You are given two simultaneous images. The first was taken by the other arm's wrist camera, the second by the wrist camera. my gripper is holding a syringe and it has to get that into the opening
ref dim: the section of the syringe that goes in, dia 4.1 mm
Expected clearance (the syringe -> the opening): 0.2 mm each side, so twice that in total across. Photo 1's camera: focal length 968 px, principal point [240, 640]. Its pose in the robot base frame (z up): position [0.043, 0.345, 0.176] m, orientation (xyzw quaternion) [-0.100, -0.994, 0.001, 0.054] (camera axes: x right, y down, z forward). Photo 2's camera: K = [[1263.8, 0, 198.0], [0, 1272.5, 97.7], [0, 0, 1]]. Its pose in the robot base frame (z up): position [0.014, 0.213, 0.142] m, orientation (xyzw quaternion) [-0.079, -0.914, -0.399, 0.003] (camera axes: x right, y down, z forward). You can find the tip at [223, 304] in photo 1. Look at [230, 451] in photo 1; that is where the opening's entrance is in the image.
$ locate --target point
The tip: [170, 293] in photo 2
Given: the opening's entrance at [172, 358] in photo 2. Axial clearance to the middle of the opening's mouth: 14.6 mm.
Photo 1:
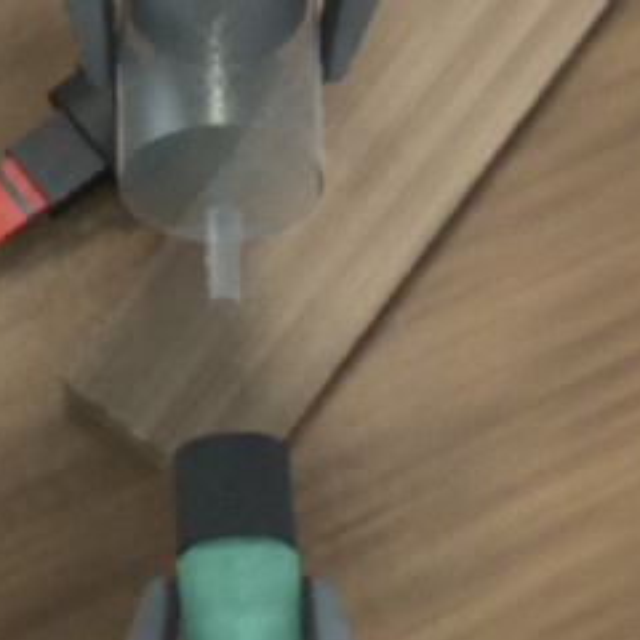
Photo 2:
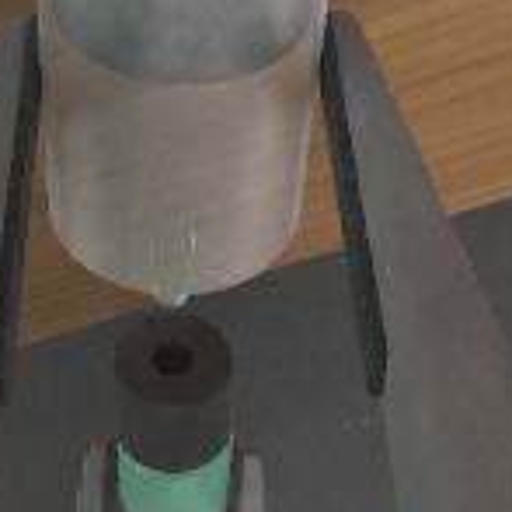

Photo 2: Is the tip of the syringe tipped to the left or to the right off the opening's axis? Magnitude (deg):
Left, 2 degrees
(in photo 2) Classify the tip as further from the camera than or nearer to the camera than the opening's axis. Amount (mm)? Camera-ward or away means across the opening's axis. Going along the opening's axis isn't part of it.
Nearer, 4 mm
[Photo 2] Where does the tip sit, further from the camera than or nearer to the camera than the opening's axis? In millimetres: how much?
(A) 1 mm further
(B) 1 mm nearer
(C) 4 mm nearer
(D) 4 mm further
C
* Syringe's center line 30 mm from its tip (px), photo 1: [218, 40]
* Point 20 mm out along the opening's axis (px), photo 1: [219, 277]
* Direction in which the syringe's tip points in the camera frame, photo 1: [0.02, 0.99, -0.11]
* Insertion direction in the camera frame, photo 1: [0.06, 0.99, -0.14]
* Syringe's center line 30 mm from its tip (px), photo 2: [180, 42]
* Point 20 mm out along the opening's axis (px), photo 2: [169, 219]
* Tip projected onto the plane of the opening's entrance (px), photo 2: [172, 392]
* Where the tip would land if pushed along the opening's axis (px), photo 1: [232, 437]
